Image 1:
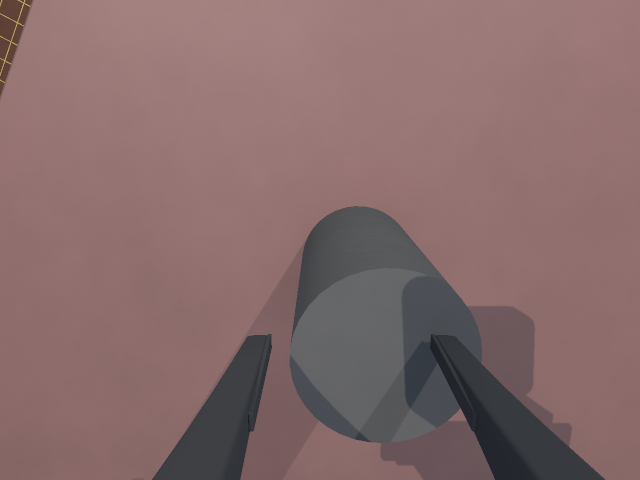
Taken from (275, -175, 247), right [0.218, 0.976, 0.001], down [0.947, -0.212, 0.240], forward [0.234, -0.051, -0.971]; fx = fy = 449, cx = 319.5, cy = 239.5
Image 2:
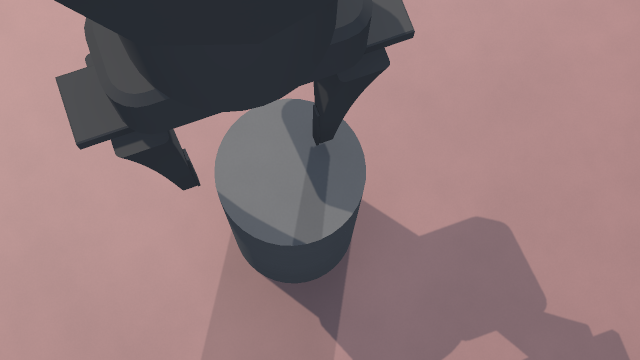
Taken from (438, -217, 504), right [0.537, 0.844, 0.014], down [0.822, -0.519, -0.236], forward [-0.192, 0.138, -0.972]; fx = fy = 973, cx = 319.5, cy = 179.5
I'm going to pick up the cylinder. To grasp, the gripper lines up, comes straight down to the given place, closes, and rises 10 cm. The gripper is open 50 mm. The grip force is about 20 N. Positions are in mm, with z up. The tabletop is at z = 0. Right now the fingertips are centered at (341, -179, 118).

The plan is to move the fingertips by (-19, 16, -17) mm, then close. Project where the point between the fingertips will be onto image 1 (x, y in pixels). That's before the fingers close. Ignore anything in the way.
(383, 256)

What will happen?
It slips out as the fingers close.

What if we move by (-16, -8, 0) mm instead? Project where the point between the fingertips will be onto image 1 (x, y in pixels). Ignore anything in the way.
(314, 298)

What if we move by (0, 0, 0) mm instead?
(351, 342)

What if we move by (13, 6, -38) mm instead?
(366, 322)

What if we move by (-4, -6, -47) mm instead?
(327, 283)

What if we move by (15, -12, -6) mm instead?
(325, 379)

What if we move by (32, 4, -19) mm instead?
(375, 392)

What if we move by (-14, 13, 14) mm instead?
(388, 307)
